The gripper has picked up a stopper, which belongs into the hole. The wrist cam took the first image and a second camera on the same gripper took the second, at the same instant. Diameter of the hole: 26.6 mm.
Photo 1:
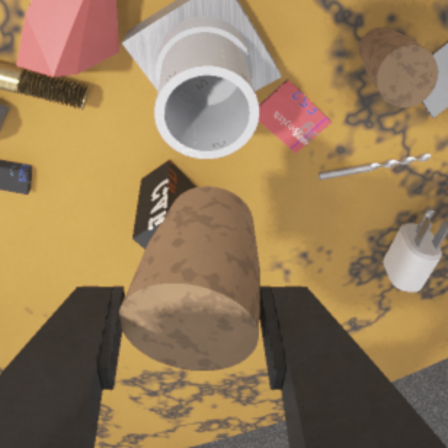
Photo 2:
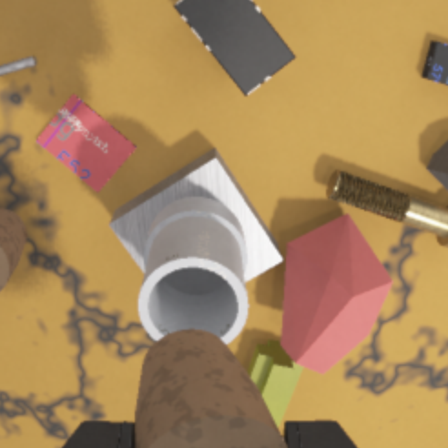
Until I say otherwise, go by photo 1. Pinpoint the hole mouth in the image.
(207, 114)
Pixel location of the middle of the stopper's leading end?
(211, 220)
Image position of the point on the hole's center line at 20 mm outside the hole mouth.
(209, 147)
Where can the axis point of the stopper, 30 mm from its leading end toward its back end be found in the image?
(191, 316)
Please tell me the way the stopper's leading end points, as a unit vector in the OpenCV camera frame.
[0.16, -0.61, 0.77]
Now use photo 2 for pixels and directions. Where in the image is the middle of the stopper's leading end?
(187, 367)
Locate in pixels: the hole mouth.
(193, 308)
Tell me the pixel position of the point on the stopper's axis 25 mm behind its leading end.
(206, 440)
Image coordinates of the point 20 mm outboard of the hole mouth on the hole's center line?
(191, 344)
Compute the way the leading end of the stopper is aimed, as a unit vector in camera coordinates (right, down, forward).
[-0.17, -0.27, 0.95]
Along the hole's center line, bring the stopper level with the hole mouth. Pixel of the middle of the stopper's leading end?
(192, 285)
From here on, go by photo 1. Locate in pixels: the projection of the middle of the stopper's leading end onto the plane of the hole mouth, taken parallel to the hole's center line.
(207, 135)
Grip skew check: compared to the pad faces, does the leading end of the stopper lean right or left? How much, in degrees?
Right, 9°
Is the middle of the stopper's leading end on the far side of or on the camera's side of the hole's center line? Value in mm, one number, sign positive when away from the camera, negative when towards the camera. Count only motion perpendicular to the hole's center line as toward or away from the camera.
7.4
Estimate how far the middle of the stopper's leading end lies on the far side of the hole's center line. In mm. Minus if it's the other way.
7.4
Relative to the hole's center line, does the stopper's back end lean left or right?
Left
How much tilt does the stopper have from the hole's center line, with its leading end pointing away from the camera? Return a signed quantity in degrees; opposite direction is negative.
1
